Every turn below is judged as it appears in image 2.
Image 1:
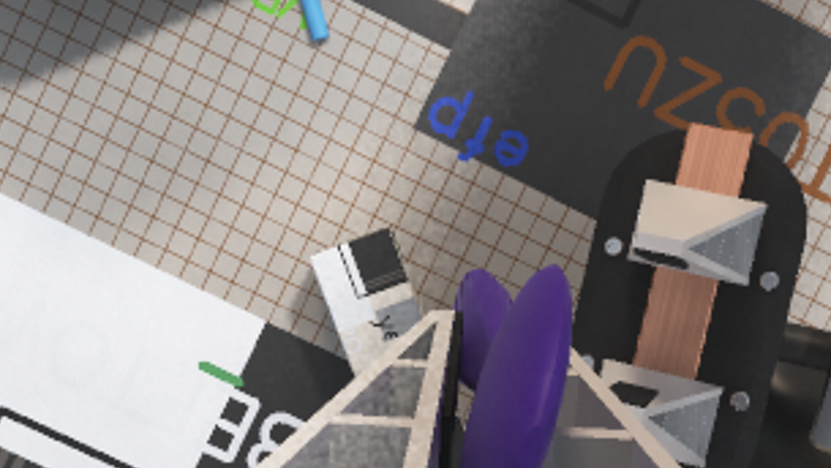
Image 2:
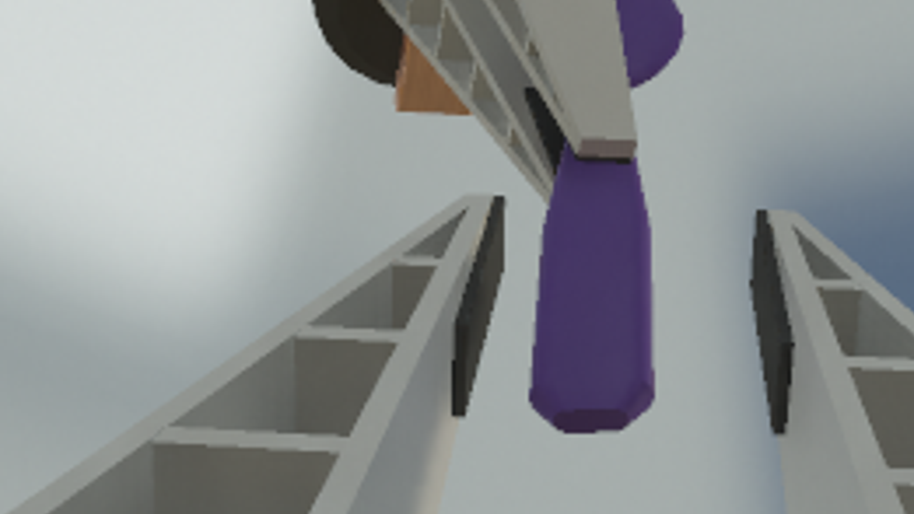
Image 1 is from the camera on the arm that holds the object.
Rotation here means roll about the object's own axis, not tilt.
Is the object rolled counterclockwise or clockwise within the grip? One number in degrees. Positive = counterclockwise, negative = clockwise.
15

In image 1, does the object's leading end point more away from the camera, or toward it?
away
